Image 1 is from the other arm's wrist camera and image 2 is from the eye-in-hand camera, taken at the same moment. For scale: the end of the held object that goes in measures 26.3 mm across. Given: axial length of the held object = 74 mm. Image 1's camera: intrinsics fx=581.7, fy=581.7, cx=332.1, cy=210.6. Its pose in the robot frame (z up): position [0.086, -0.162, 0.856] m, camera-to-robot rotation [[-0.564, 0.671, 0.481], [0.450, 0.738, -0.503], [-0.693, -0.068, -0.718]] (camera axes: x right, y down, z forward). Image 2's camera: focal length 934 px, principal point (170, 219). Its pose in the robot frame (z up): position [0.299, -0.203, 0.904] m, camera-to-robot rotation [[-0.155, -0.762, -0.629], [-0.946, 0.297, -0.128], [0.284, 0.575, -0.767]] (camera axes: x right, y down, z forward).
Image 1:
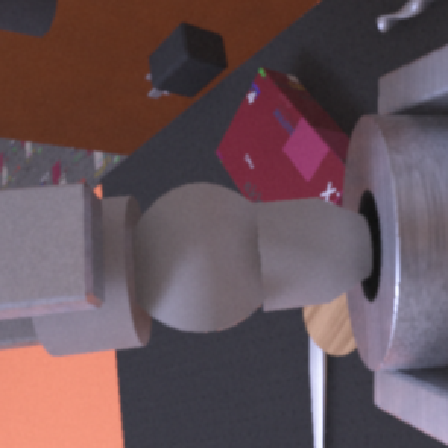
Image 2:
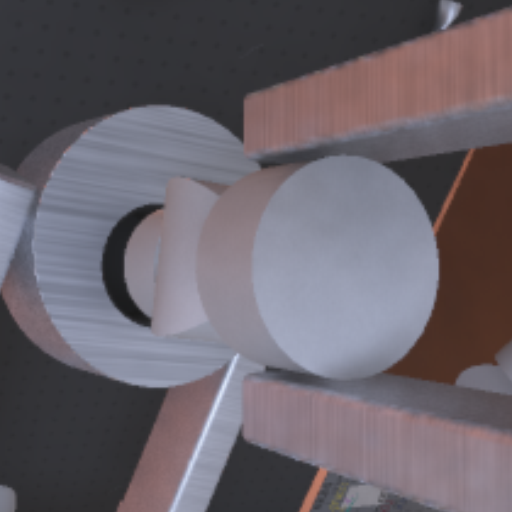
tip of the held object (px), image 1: (364, 245)
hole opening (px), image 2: (158, 265)
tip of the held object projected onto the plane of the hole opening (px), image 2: (158, 265)
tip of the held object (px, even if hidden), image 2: (159, 265)
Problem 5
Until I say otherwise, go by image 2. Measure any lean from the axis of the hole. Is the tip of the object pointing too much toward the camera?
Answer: No
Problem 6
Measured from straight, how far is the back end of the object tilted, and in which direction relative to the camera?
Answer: 4°, toward the camera
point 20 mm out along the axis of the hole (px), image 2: (202, 267)
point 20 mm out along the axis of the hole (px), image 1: (288, 247)
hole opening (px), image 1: (368, 245)
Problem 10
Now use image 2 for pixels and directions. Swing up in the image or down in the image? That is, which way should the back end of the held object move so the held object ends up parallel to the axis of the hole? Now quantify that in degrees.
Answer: 1° down
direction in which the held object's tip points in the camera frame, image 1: [0.98, -0.10, 0.16]
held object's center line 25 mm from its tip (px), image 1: (265, 256)
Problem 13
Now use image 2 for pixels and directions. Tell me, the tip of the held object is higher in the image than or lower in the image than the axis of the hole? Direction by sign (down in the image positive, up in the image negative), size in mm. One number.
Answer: 0.0
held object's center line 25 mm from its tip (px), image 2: (209, 266)
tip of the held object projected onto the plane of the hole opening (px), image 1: (368, 245)
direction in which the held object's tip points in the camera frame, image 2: [-0.41, 0.04, 0.91]
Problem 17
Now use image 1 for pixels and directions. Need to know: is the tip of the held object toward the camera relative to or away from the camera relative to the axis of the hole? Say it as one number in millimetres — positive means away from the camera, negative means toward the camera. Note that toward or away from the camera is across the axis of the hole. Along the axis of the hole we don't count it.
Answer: -0.1
